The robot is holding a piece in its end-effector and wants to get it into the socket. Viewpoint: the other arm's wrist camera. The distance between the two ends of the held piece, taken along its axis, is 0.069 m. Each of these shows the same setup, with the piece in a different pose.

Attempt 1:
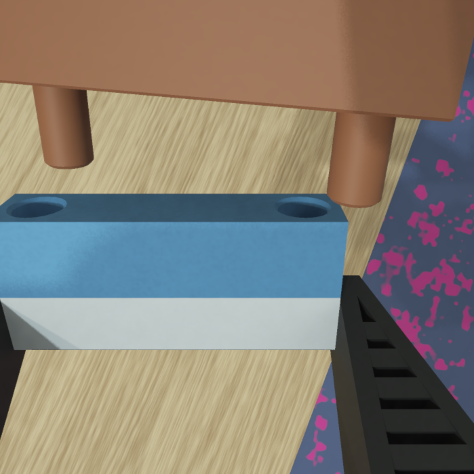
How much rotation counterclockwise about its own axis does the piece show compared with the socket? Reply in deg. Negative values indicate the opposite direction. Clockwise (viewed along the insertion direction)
-15
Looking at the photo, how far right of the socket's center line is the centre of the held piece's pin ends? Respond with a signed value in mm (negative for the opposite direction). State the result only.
+5.0
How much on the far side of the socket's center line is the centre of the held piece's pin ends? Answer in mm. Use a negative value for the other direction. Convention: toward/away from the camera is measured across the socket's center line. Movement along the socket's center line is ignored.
-6.8

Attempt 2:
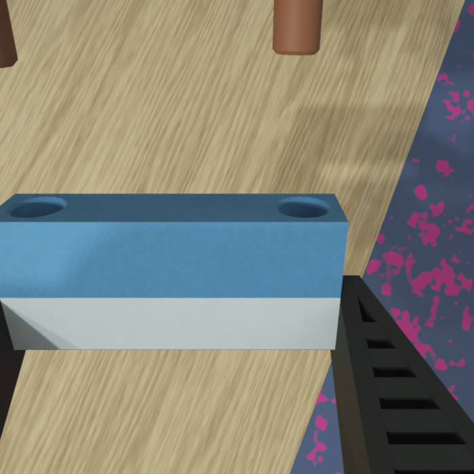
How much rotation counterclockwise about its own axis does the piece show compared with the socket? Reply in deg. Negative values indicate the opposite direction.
+29
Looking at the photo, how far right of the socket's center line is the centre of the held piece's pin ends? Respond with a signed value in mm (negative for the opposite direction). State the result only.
+0.6
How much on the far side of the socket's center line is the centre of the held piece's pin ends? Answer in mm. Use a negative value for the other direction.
-3.2

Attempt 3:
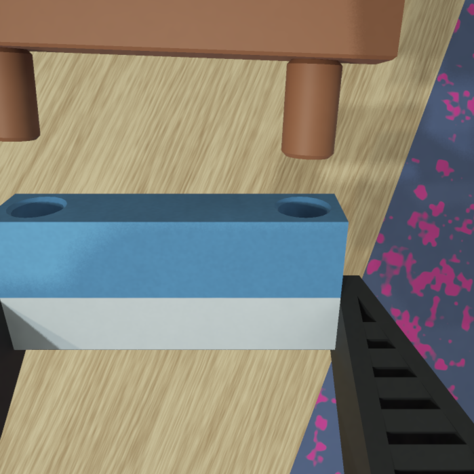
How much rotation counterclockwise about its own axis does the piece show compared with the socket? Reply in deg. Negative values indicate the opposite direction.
-7
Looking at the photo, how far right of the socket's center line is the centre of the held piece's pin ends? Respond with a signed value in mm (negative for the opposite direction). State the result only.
-1.4
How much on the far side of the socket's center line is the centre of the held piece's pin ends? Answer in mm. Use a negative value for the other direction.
-4.2

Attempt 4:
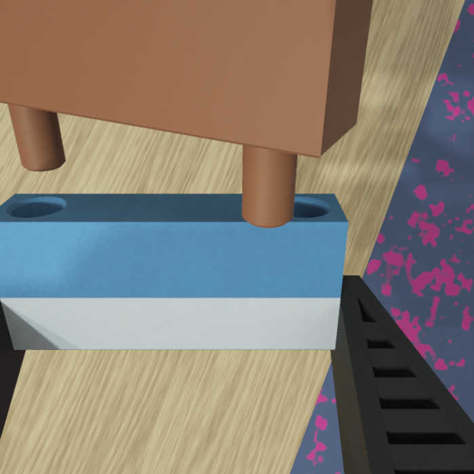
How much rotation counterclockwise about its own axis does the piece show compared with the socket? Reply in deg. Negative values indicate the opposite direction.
-27
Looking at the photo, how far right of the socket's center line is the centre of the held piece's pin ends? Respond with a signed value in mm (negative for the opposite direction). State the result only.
-3.9

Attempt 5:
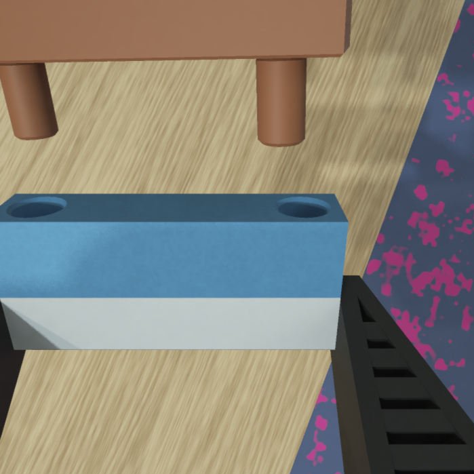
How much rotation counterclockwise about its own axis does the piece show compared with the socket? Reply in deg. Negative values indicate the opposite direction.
-14
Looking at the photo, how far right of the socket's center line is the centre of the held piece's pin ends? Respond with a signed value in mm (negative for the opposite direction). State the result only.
-2.1
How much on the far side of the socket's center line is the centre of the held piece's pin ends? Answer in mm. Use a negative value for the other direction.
+5.9

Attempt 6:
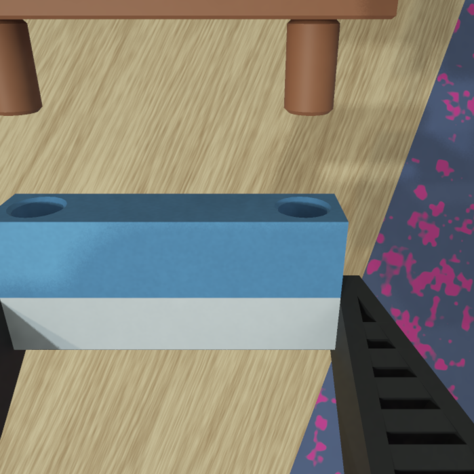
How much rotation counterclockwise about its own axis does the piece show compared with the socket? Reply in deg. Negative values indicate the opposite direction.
0
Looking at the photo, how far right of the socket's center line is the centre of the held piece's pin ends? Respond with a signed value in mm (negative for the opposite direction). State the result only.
0.0
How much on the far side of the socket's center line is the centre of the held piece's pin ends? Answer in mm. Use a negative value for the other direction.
0.0

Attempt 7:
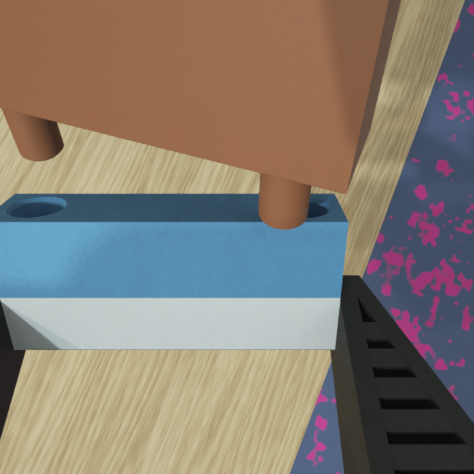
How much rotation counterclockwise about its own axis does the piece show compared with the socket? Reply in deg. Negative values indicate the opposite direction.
-21
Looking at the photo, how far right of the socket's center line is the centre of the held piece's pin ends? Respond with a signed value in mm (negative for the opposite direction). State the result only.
-2.1
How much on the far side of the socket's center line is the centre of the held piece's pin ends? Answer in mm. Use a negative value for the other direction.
+1.2

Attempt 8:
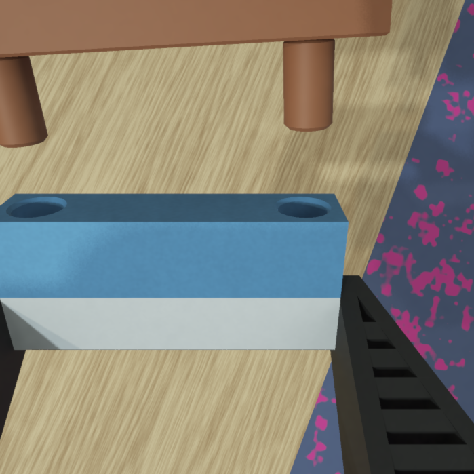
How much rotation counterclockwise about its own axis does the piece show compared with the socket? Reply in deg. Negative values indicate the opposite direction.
+1
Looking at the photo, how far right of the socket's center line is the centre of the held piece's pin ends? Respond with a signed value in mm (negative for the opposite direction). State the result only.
+0.2
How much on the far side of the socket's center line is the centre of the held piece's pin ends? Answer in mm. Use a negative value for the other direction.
0.0
